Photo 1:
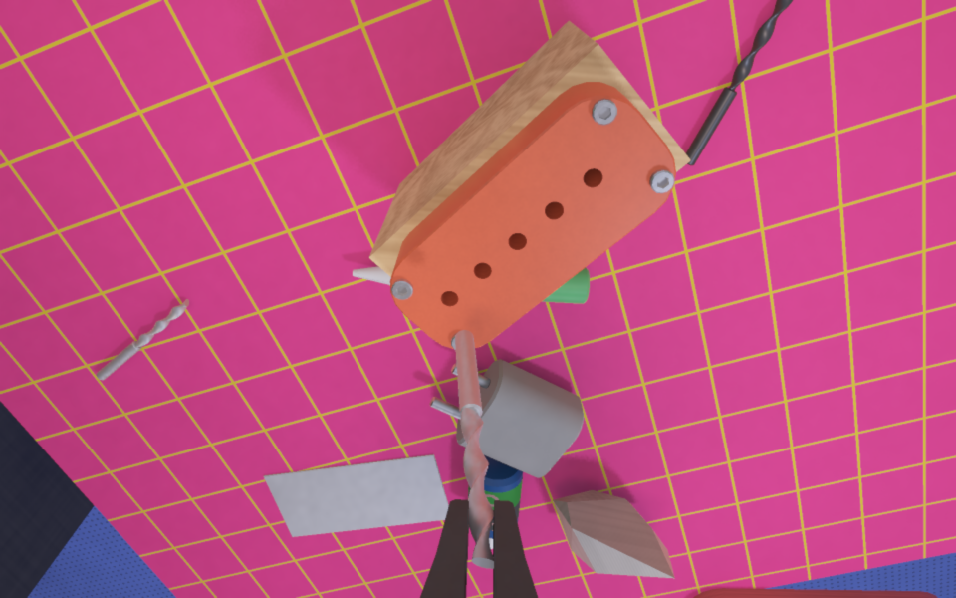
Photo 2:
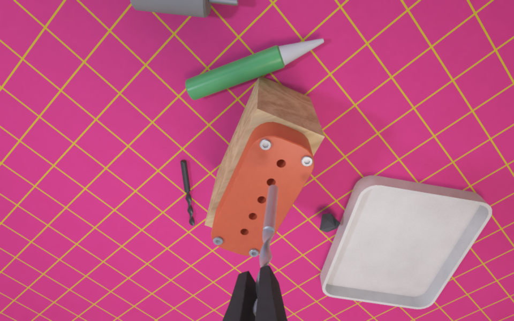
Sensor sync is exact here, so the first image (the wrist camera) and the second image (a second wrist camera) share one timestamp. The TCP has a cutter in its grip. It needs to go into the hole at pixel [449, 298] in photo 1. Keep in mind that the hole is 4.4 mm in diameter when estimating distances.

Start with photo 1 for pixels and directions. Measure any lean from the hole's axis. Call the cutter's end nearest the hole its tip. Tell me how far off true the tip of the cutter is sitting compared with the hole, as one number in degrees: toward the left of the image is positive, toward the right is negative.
5°
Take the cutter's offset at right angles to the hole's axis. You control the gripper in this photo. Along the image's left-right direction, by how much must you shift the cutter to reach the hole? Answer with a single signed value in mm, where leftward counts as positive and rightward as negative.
+4 mm
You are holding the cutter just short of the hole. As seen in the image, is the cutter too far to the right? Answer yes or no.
Yes
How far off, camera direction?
1 mm too close to the camera.
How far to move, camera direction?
1 mm away from the camera.
